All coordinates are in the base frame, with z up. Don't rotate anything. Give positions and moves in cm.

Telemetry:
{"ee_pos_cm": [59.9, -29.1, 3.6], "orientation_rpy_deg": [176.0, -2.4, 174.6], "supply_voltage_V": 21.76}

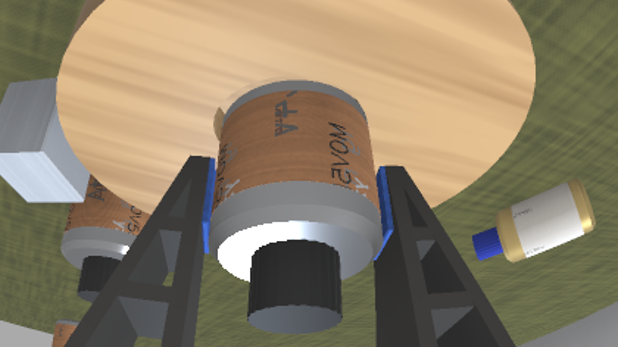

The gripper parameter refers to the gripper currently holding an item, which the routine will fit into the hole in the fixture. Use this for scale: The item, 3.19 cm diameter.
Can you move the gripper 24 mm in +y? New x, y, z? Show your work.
Now at [59.9, -29.1, 3.6]
Move by [0.0, 2.4, 0.0]
x: 59.9 + 0.0 = 59.9
y: -29.1 + 2.4 = -26.7
z: 3.6 + 0.0 = 3.6
Answer: [59.9, -26.7, 3.6]

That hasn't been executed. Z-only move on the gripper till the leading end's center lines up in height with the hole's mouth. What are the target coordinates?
[59.9, -29.1, 3.2]
